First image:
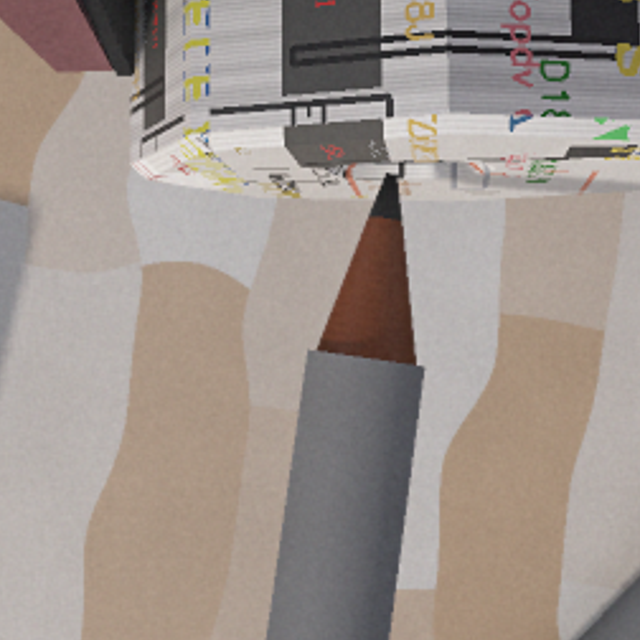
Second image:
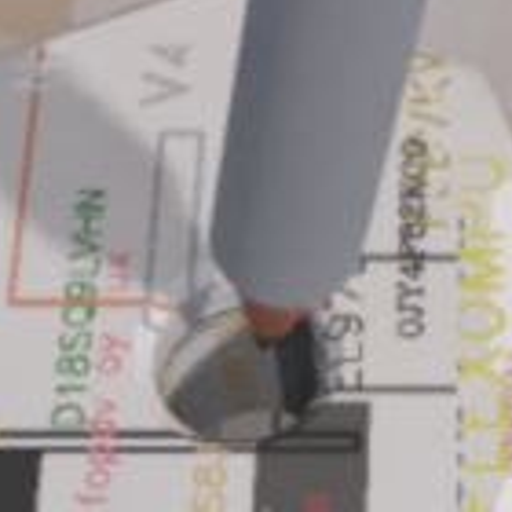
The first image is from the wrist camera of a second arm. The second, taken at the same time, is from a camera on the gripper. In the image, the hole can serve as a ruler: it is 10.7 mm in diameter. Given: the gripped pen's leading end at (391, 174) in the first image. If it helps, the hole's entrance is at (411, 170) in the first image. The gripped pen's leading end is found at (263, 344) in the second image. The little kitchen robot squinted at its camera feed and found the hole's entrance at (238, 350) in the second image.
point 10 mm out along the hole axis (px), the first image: (413, 305)
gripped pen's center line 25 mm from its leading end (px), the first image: (344, 514)
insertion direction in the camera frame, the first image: [-0.01, -0.98, 0.20]
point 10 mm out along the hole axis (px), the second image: (226, 272)
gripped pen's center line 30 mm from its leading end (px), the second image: (317, 88)
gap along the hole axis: 0 mm
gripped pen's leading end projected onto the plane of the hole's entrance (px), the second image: (263, 345)
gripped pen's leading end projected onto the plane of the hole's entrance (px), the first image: (391, 171)
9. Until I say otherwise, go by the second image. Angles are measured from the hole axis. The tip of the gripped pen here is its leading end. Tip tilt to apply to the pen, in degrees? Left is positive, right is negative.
-8.7°
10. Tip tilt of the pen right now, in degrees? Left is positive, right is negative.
+8.7°
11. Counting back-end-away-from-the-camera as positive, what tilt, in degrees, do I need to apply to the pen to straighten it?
1.8 degrees
